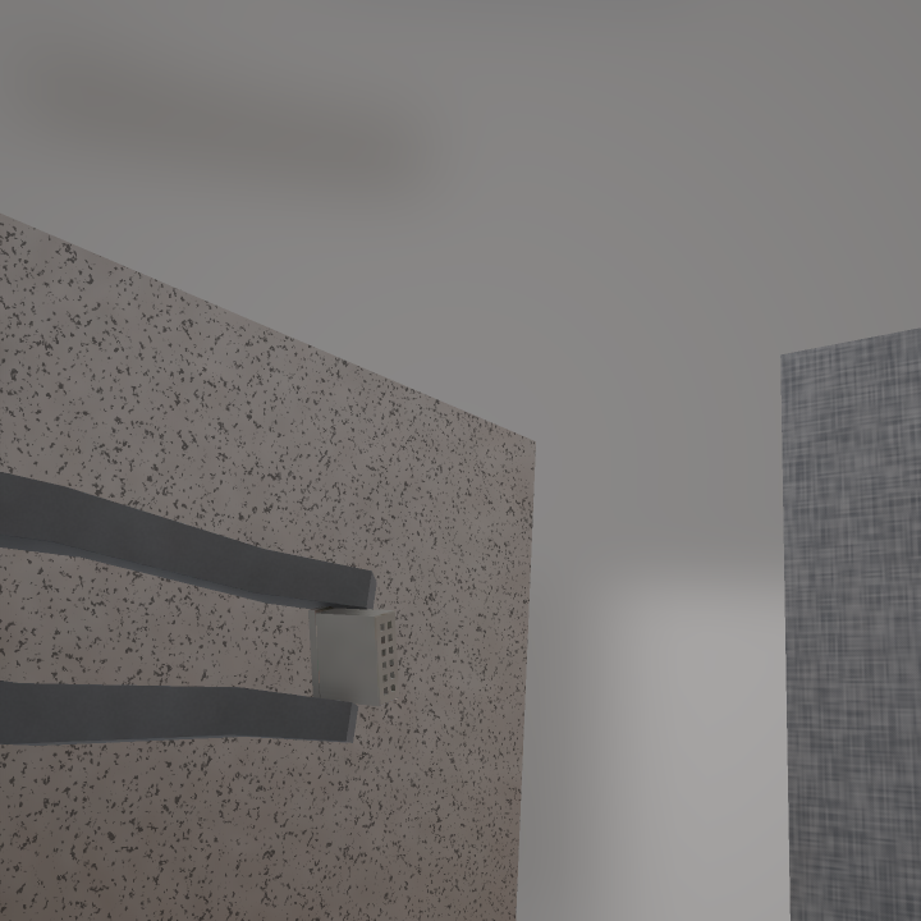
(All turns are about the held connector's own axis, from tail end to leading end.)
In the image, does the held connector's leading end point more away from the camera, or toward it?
toward

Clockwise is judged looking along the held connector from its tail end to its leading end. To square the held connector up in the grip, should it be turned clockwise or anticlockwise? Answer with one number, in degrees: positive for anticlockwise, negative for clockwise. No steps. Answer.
+20.0
